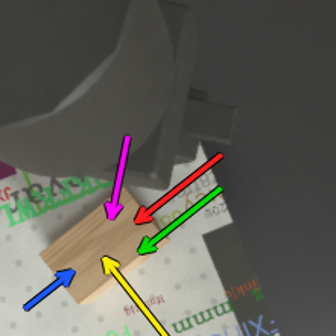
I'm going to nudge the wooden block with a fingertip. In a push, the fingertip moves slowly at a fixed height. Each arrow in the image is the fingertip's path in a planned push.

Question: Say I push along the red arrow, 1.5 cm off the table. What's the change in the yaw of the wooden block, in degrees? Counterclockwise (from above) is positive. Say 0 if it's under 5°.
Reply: 0
